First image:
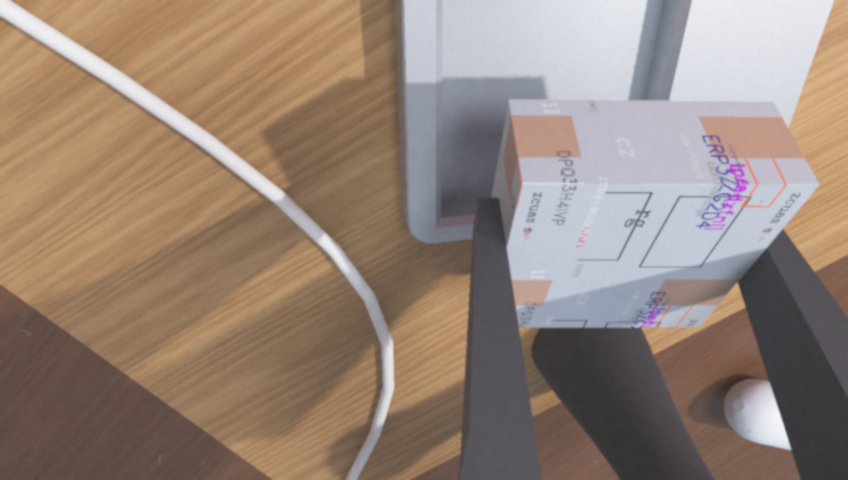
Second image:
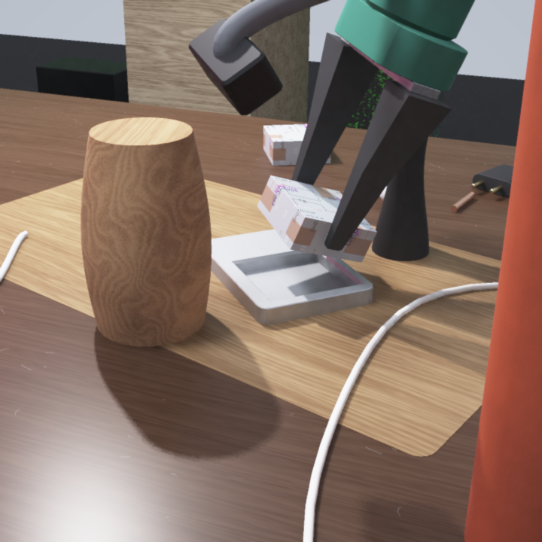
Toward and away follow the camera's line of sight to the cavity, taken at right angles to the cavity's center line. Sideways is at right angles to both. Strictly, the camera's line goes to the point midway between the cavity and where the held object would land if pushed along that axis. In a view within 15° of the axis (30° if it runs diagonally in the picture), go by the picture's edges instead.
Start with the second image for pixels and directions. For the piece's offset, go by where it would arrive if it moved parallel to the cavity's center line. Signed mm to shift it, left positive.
8.1 mm

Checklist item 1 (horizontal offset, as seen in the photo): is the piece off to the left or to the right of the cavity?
Right

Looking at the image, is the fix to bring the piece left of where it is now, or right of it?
The fix is to bring it left.

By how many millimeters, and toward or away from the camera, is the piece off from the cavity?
10.0 mm away from the camera.

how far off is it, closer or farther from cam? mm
farther, 10.0 mm

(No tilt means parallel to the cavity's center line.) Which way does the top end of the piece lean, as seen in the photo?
Right

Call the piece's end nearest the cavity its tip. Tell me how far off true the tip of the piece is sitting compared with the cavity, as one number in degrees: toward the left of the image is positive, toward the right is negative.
21.8°

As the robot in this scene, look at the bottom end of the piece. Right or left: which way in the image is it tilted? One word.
left
